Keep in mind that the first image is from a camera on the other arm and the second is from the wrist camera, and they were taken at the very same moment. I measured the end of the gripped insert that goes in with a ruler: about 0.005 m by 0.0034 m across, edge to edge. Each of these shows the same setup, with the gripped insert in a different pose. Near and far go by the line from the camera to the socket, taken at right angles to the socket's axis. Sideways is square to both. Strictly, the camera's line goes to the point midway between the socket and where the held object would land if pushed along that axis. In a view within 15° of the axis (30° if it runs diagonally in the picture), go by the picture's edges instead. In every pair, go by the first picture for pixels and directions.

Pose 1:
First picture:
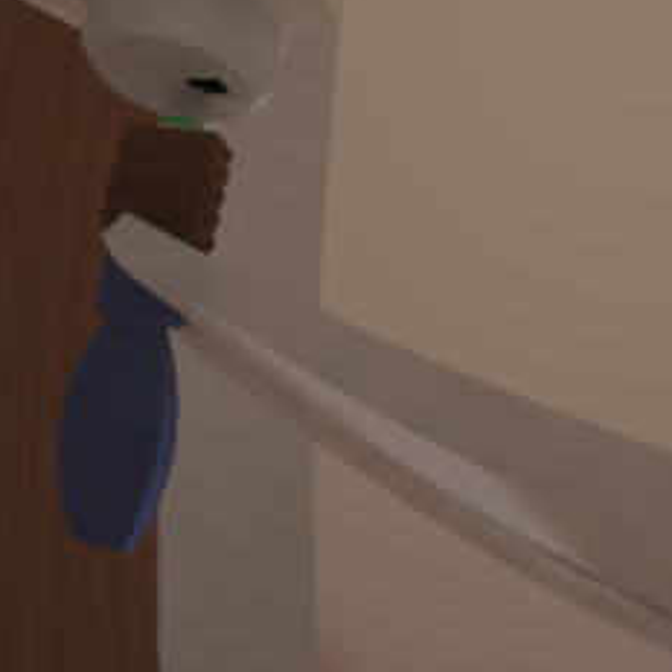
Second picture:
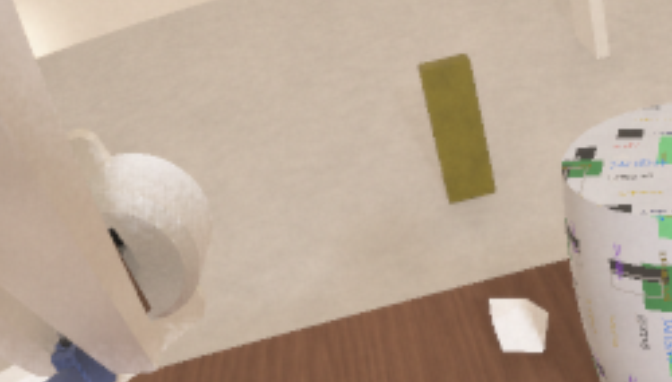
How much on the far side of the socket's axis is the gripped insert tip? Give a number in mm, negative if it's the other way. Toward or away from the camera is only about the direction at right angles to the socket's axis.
2.4
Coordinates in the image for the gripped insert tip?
(190, 92)

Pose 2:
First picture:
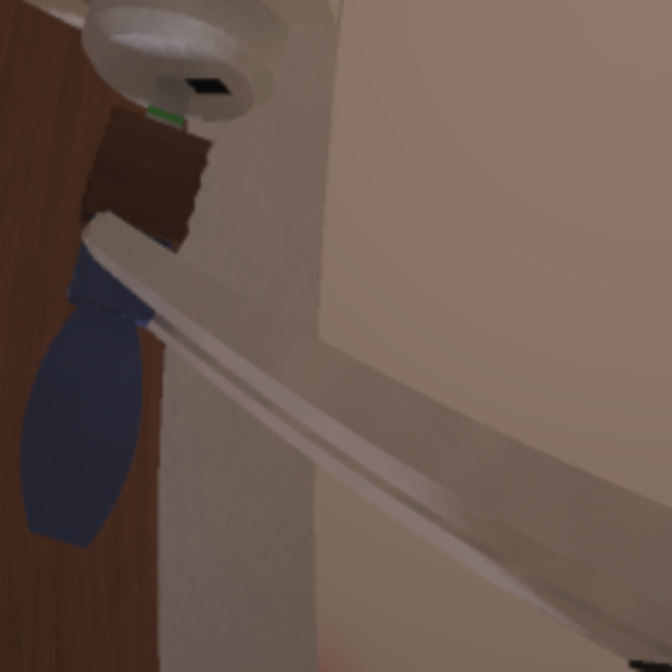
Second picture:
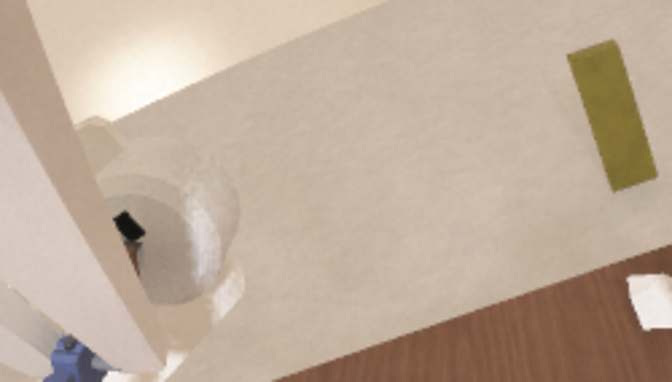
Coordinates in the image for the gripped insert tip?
(174, 86)

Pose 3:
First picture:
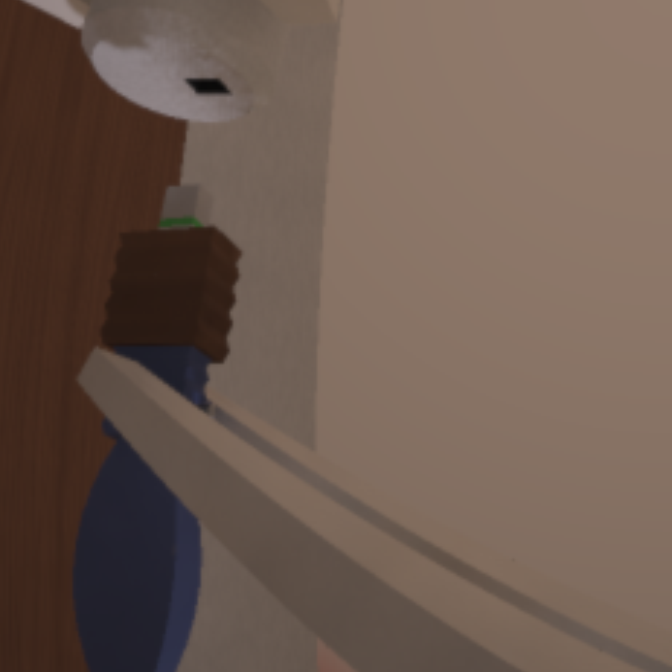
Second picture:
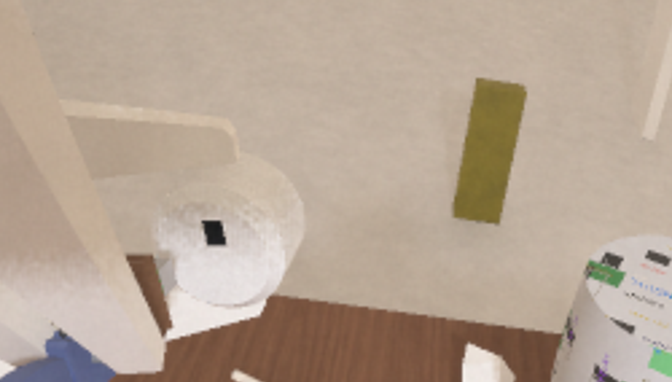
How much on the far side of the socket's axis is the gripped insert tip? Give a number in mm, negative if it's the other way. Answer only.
-3.4
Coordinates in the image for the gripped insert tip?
(190, 191)
